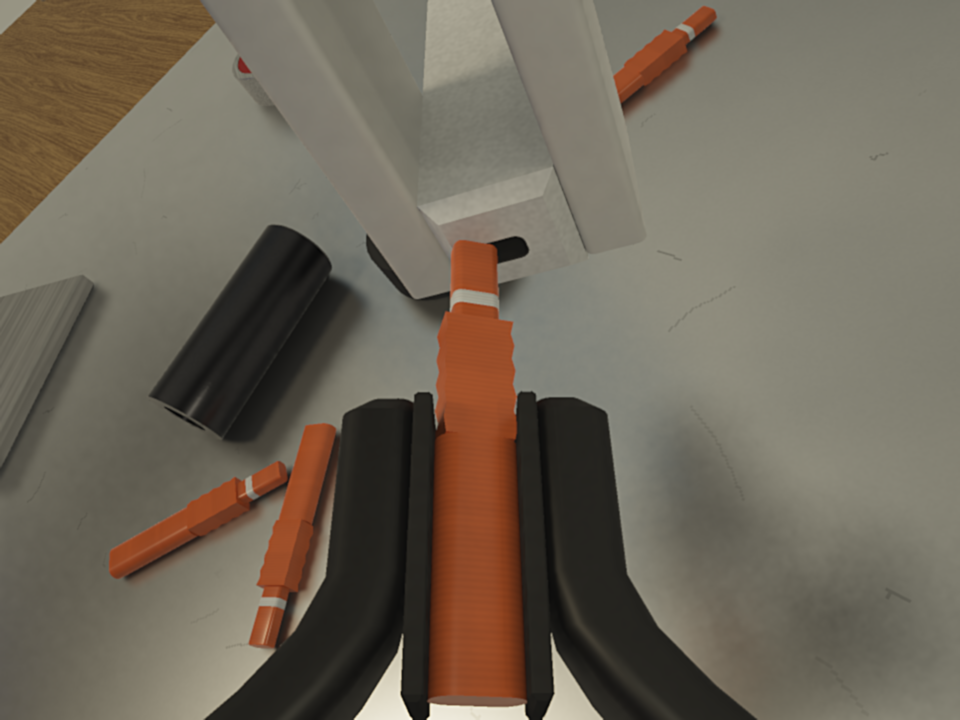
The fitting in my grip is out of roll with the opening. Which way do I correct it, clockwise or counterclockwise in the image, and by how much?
Counterclockwise, by 35°.
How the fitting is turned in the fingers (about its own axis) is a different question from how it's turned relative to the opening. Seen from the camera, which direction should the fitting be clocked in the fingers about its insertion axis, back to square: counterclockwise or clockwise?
counterclockwise
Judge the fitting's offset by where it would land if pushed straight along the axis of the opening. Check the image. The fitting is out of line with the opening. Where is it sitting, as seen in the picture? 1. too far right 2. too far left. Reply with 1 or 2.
2
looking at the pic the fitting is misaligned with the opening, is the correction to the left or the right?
to the right
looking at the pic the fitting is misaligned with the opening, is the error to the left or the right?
to the left
